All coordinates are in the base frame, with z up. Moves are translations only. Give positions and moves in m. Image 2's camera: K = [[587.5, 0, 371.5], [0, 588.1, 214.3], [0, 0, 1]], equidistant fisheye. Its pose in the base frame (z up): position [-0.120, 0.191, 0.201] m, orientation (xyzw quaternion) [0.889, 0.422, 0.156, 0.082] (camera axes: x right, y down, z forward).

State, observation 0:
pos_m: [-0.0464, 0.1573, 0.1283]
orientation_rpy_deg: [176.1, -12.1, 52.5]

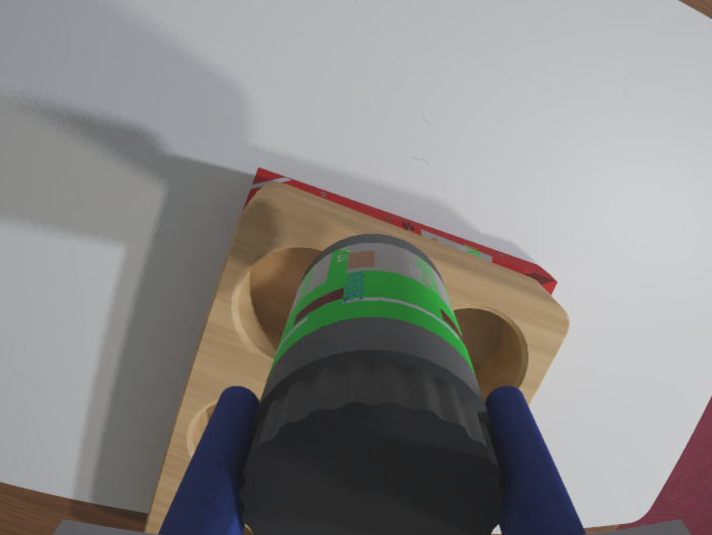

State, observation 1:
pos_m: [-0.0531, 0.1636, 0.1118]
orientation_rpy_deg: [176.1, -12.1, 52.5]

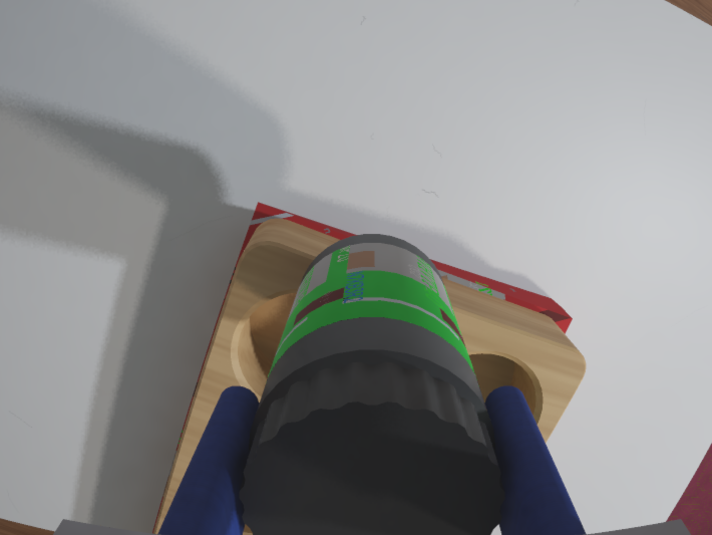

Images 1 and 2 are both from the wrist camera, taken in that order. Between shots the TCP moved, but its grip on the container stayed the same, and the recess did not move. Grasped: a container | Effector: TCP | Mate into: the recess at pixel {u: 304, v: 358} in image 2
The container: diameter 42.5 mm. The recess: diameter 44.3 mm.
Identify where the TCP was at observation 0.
[-0.0464, 0.1573, 0.1283]

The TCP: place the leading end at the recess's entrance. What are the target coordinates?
[-0.0450, 0.1336, 0.0971]

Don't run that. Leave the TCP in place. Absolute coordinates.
[-0.0531, 0.1636, 0.1118]
